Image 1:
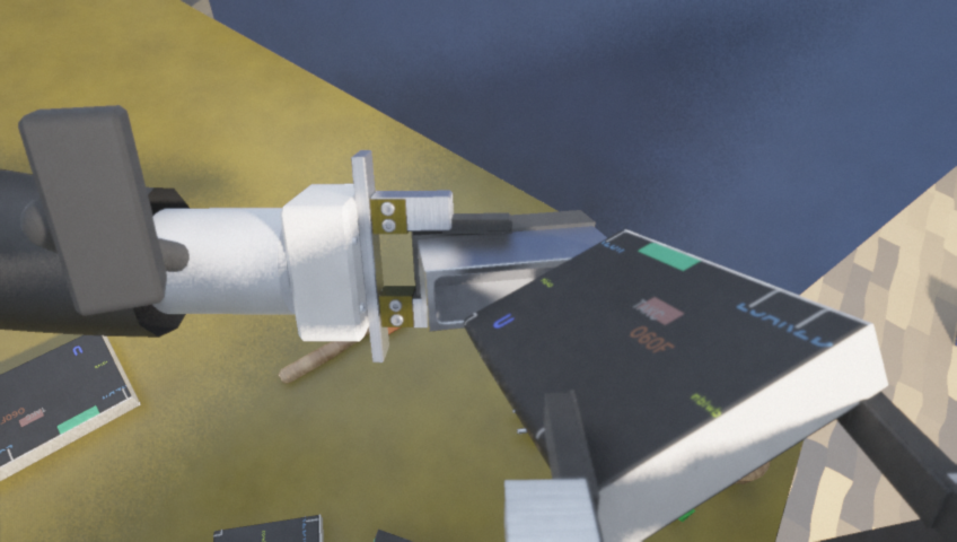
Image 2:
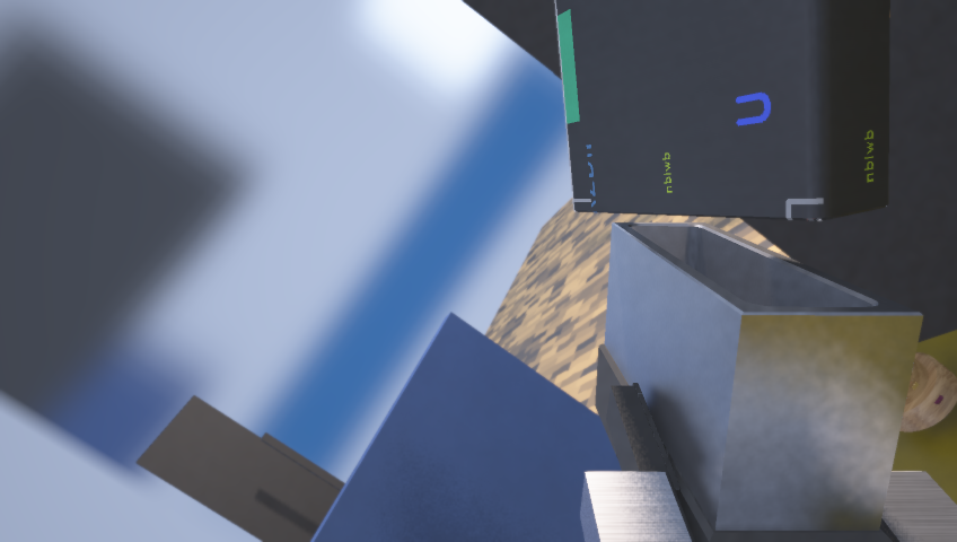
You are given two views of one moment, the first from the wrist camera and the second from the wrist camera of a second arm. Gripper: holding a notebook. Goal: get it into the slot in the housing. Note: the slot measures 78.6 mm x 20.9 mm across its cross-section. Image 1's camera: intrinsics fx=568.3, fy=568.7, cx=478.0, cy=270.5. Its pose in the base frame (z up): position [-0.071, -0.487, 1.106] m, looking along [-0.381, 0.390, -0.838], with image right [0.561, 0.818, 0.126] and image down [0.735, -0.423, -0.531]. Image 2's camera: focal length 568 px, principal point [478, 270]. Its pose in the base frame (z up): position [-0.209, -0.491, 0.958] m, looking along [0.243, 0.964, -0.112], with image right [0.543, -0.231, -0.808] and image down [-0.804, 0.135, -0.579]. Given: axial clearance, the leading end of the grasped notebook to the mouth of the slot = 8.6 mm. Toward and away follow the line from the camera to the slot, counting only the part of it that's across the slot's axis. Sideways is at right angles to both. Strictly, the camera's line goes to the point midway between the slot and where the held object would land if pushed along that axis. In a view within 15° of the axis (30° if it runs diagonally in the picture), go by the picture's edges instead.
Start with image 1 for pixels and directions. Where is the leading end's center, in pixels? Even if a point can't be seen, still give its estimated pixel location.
[553, 293]
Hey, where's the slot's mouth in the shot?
[527, 292]
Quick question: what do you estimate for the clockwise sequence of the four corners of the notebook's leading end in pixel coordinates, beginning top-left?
[461, 321], [624, 228], [640, 267], [481, 358]
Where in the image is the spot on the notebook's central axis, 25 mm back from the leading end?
[578, 313]
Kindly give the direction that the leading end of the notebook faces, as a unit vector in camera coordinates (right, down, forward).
[-0.24, -0.25, 0.94]
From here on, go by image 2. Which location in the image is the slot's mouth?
[717, 252]
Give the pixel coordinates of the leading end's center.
[695, 209]
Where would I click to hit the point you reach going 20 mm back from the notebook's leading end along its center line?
[691, 123]
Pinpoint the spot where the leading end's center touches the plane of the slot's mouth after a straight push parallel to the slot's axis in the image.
[692, 245]
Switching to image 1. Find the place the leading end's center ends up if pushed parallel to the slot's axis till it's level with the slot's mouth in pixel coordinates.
[547, 285]
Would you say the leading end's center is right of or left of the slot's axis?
right
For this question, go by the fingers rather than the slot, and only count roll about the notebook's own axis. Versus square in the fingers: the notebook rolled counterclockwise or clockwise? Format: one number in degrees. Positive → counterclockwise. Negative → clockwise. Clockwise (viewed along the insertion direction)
+25
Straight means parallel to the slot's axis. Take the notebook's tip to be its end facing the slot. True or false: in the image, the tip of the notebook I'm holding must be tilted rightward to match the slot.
True
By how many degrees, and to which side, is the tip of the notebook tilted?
4° to the left
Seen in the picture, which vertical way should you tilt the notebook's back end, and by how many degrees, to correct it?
Down, 7°
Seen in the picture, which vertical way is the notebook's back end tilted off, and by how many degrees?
Up, 7°
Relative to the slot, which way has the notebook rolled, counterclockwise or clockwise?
counterclockwise
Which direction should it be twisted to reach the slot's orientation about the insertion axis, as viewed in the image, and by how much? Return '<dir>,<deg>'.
clockwise,24
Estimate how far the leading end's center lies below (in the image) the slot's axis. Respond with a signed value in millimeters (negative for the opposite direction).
-2.8
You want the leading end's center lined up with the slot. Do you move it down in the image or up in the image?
down
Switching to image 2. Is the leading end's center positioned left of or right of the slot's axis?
left
